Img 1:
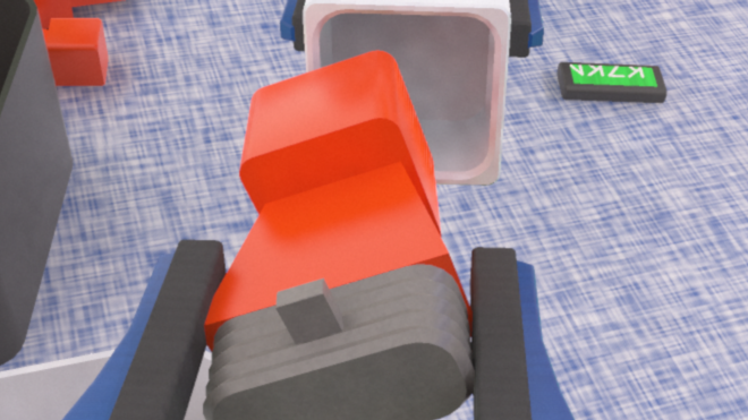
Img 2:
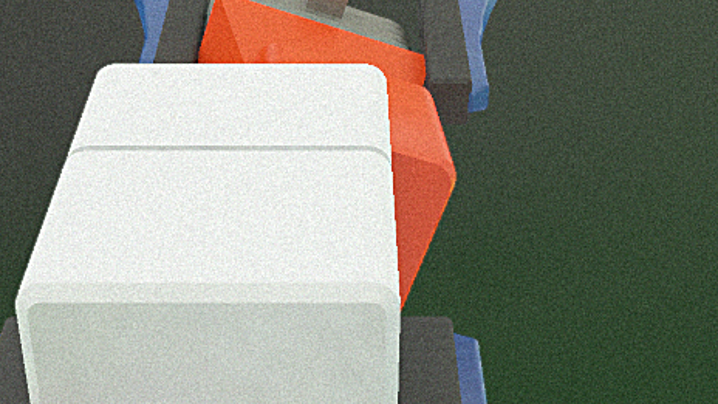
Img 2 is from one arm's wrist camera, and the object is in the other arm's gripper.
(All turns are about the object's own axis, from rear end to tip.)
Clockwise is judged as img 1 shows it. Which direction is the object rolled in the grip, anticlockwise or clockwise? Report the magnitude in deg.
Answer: Anticlockwise, 19.3 degrees
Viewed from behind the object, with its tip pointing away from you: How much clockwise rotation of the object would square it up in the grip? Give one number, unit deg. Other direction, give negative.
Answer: 19.3
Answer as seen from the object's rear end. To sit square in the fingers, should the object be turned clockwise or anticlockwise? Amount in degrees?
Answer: Clockwise, 19.3 degrees
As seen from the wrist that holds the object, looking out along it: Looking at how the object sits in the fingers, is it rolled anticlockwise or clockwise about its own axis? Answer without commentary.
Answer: Anticlockwise
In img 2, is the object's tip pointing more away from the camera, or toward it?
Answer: Toward
